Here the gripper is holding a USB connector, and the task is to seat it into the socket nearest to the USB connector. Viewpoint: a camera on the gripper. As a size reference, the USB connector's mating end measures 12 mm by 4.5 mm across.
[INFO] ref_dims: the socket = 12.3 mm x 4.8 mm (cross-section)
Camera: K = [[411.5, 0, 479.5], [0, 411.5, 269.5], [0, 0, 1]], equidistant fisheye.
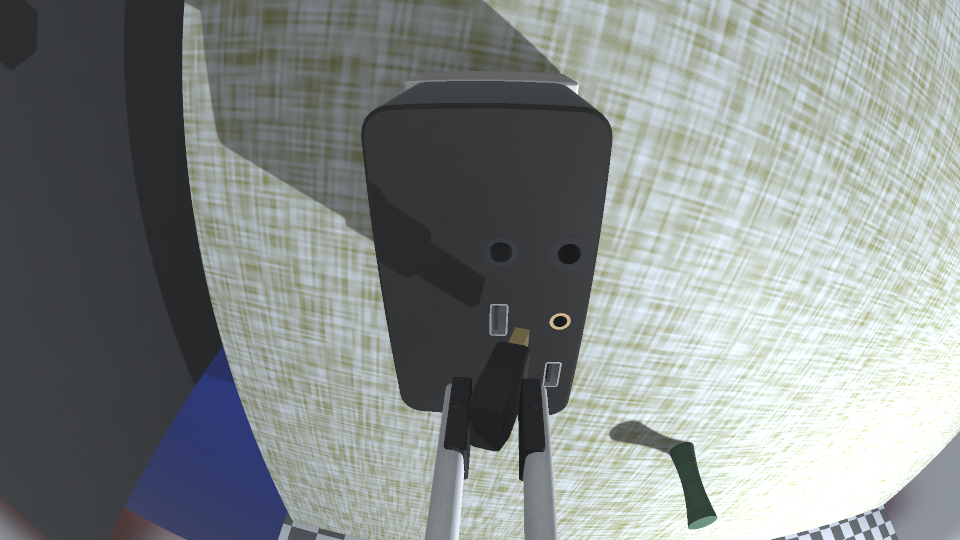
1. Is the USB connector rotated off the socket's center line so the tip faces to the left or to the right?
right

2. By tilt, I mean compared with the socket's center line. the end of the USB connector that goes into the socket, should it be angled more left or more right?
left

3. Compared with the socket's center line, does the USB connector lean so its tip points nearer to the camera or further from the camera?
further

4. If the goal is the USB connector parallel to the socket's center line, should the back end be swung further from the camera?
yes

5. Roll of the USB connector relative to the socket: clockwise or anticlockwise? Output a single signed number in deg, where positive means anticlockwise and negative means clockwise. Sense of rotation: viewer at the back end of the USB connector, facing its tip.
0

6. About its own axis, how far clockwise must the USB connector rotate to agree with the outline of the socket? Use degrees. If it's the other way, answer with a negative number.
0

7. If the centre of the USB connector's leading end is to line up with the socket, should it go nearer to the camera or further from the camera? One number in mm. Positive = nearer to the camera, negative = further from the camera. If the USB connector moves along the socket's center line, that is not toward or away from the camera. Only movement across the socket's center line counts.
0.5

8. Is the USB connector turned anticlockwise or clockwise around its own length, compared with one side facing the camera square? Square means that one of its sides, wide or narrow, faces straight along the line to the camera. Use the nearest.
anticlockwise
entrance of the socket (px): (498, 320)
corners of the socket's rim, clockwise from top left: (491, 305), (506, 305), (505, 334), (491, 334)
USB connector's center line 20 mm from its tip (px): (504, 384)
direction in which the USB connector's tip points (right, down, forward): [0.30, -0.39, 0.87]
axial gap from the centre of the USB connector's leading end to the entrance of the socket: 11.3 mm
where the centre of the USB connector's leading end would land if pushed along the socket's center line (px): (520, 321)
